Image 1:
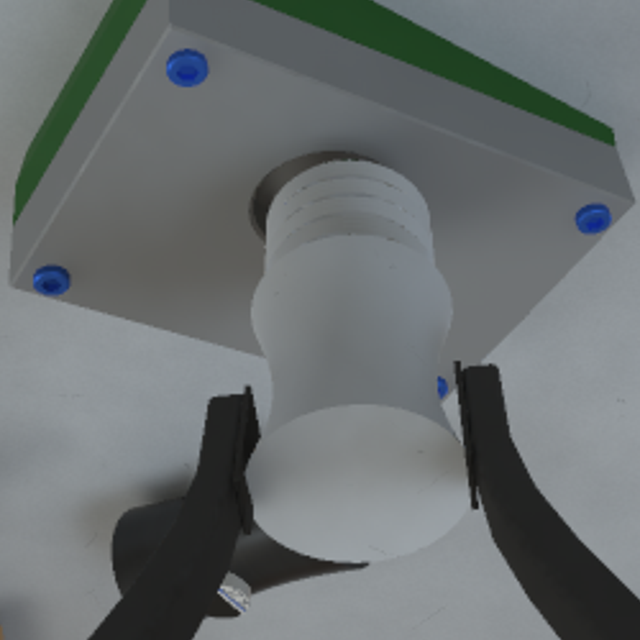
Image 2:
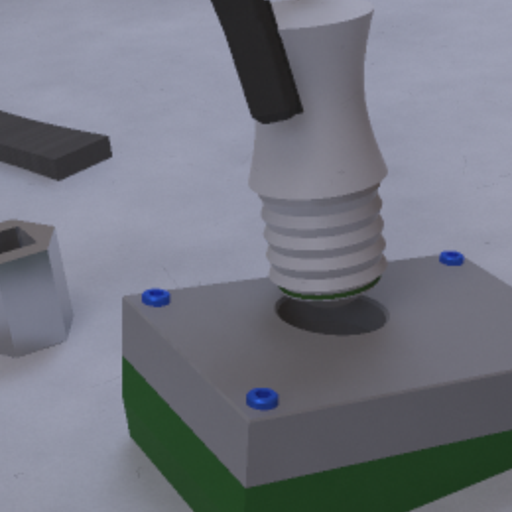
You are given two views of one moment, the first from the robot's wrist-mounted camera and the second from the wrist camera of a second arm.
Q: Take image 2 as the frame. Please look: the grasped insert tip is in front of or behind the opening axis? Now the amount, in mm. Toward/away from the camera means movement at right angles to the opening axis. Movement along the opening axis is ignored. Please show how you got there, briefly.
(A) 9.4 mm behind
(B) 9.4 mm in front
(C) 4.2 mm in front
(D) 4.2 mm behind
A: Image 2: tip at (331, 299), opening at (332, 311)
Image 1: tip at (347, 199), opening at (325, 207)
Let g be the gap along the axis, d the offset away from image 2's camera, and s the offset to the right in image 2
s ≈ -0.4 mm
In image 2 it looks 2.5 mm out along the axis: 0.92 g + 0.39 d = 2.5
In image 1 it looks 3.7 mm across the axis (right is positive): 0.92 d + 0.39 s = 3.7
Solving: g = 0.9 mm, d = 4.2 mm
So: D

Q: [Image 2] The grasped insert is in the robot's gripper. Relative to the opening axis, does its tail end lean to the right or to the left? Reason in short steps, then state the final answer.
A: Tip at (331, 299)
50 mm back along its center line: (306, 73)
If it were straight, that would be at (349, 73)
The difference has a component of 42.5 px to the left
At about 4.93 px/mm, that's 42.5 / 4.93 = 8.6 mm
Its tail end leans asin(8.6 / 50) = 10° that way, so its tip points to the right
So: left

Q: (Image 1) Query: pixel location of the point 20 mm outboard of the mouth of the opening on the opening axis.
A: (338, 298)

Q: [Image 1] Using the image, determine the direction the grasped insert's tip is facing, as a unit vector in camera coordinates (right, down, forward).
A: [-0.03, -0.60, 0.80]

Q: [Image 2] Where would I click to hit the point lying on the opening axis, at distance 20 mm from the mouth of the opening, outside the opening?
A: (339, 224)

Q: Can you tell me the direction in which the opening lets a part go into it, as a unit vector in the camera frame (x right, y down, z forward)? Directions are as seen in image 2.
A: [-0.10, 0.88, 0.47]

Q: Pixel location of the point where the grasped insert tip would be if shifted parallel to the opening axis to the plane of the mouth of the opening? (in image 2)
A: (331, 303)

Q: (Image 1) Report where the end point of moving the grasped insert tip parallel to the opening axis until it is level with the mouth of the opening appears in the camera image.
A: (346, 195)

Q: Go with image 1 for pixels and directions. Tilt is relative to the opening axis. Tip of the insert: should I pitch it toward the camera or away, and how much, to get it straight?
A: Toward, 9°
